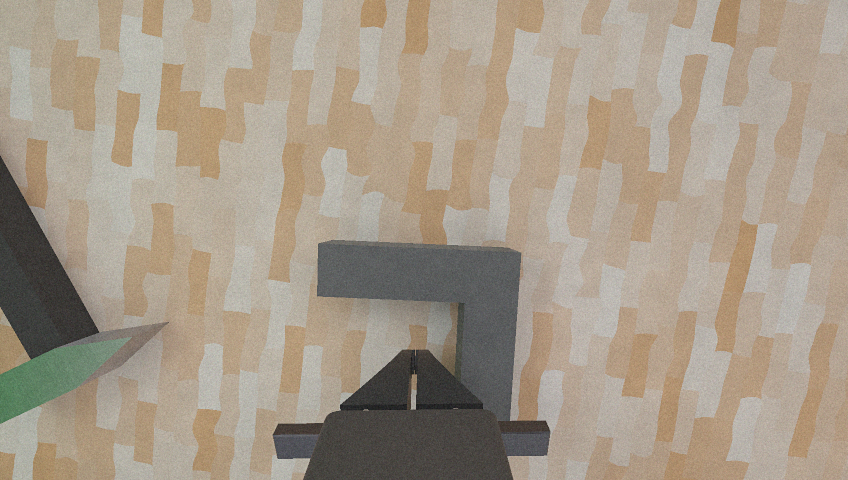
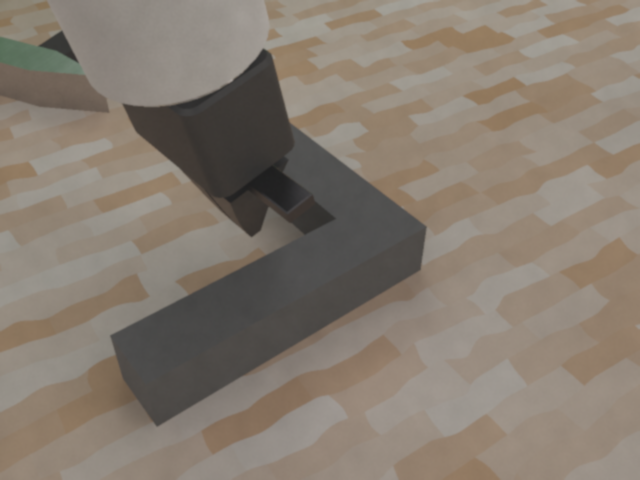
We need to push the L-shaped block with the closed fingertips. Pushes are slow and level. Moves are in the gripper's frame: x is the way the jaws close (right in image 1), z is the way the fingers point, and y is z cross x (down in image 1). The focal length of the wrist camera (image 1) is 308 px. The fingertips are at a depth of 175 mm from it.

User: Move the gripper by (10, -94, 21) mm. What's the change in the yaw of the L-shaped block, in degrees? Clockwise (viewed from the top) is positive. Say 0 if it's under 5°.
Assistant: 13

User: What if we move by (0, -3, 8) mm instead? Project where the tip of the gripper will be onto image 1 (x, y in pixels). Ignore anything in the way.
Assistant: (415, 340)

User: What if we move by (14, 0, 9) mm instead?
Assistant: (438, 343)
